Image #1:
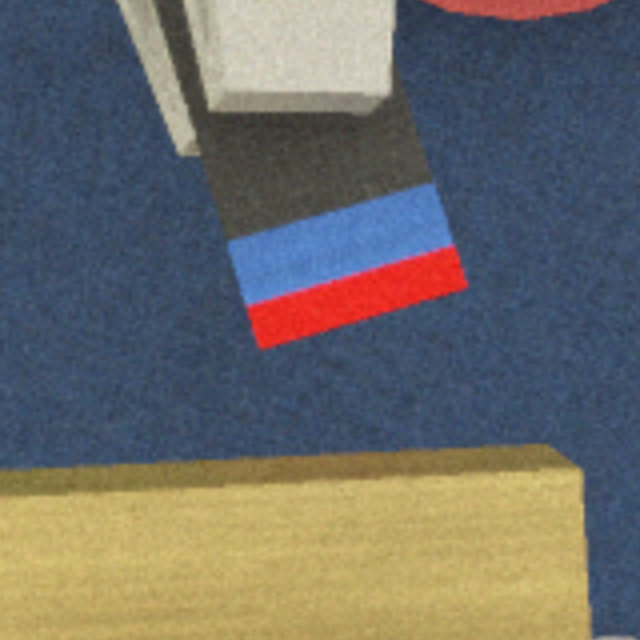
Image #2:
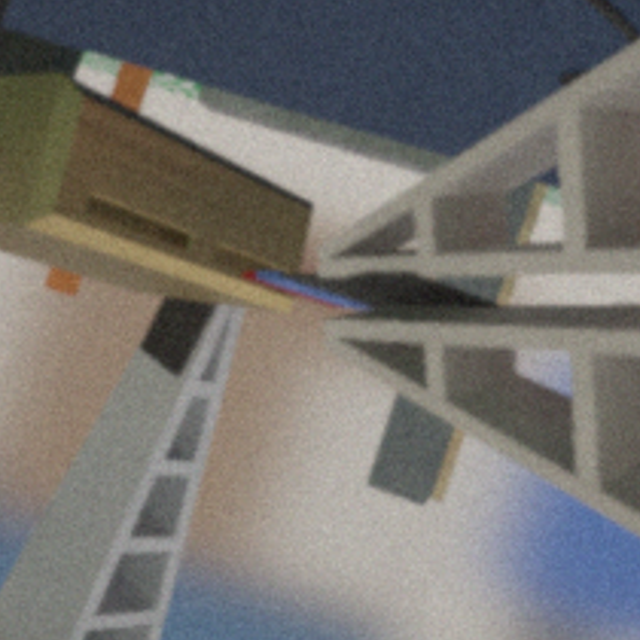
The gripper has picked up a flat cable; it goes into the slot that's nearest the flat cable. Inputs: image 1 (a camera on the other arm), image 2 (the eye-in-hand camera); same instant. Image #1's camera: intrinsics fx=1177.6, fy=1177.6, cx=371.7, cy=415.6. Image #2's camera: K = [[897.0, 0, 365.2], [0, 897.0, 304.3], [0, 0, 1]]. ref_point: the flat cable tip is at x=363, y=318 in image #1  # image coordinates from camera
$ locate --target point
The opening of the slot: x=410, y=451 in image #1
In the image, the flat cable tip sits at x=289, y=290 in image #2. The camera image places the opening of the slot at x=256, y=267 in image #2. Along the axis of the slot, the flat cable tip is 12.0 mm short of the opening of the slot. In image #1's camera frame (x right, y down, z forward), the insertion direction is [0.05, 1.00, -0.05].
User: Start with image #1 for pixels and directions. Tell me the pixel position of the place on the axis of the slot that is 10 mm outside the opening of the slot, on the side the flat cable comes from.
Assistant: x=405, y=344

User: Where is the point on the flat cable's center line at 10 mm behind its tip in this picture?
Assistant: x=331, y=213

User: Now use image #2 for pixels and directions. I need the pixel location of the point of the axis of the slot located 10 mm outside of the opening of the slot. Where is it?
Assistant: x=300, y=271

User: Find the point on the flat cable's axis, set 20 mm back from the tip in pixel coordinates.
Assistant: x=371, y=291

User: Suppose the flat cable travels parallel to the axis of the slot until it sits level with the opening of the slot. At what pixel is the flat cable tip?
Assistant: x=235, y=283

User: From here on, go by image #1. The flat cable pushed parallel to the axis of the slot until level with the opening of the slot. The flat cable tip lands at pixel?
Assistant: x=370, y=452

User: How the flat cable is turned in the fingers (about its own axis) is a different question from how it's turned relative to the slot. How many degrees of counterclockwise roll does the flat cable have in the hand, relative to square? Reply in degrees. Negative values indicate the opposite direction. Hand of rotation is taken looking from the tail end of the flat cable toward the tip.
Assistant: -21.2

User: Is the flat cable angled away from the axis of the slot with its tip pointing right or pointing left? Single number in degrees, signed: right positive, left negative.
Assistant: +14.4

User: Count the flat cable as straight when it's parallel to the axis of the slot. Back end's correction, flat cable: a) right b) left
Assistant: a

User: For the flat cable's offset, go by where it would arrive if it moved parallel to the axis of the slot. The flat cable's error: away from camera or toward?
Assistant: Toward the camera.

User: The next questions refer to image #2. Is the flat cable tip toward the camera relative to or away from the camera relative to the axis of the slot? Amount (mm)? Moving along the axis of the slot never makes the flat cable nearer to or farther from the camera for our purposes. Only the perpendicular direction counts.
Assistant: 4.6 mm toward

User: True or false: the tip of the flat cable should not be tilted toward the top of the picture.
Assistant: False

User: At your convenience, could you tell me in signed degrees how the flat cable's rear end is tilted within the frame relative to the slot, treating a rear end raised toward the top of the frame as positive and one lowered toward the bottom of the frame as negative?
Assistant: +3.8°
